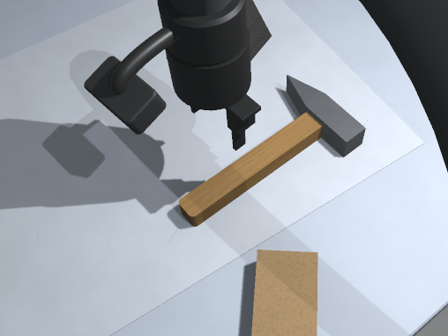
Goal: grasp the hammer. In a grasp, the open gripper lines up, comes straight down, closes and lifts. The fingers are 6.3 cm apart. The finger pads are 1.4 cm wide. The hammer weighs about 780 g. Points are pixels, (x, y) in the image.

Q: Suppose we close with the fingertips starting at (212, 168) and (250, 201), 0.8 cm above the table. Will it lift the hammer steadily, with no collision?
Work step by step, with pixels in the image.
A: Way in: clear.
The fingers overlap it by 1.5 cm from their tips.
Width at the pads: 2.8 cm
Once gripped, the pads press on it about 5° from head-on.
Weight: about 780 g
Center of mass: (319, 122), 13.2 cm horizontally from the middle of where it's gripped
That's more twist than the pads can resist.
Answer: No
